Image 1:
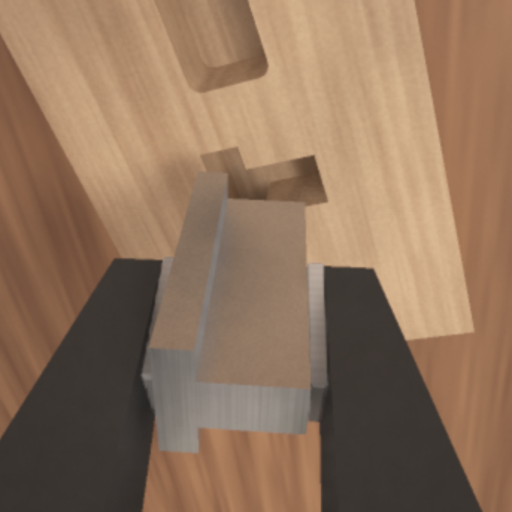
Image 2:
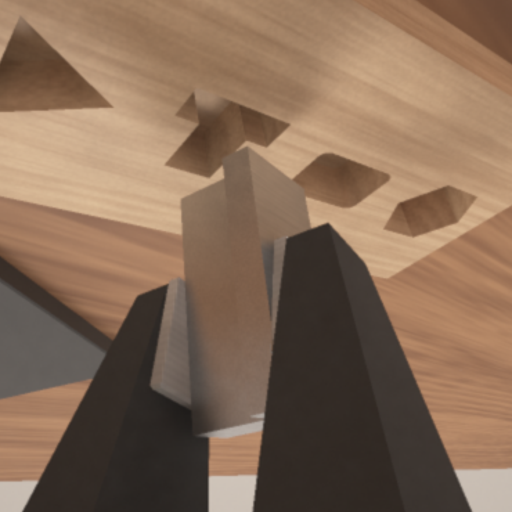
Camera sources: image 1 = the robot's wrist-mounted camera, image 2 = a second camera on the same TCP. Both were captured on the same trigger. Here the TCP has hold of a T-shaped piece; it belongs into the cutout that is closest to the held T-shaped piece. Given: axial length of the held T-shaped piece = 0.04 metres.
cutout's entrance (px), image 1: (268, 189)
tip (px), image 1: (251, 219)
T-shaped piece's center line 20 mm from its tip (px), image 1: (242, 296)
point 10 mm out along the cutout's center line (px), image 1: (262, 219)
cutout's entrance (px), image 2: (215, 141)
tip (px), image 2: (234, 188)
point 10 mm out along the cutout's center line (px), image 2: (221, 183)
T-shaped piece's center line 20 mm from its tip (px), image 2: (246, 294)
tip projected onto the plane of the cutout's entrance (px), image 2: (226, 139)
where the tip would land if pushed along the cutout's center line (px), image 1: (259, 184)
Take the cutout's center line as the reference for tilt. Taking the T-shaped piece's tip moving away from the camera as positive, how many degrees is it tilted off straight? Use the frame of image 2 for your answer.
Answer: -3°
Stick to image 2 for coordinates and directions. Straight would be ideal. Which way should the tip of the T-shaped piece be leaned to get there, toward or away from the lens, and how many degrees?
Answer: Away from the lens, 3°
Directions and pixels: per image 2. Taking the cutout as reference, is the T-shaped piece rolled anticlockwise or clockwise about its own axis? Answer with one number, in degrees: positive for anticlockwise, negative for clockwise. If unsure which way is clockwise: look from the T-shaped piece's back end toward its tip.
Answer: -19
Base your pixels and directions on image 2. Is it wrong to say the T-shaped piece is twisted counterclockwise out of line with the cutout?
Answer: Yes
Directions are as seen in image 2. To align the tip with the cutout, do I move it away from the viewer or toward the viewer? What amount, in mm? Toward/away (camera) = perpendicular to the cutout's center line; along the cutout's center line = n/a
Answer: 0 mm
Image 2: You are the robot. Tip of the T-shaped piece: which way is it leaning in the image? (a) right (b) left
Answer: a
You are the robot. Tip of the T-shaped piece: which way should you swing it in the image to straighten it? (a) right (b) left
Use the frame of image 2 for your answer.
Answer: b
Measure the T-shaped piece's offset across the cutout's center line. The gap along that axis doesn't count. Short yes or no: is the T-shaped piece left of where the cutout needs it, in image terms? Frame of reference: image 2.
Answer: No
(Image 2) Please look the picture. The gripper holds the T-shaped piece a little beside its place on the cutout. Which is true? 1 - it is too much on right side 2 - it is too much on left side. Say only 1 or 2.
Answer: 1
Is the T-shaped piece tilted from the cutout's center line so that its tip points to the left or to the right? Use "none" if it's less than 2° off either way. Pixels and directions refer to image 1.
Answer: left
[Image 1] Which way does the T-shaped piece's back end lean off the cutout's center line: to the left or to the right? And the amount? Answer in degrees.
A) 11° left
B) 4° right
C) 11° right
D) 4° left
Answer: B
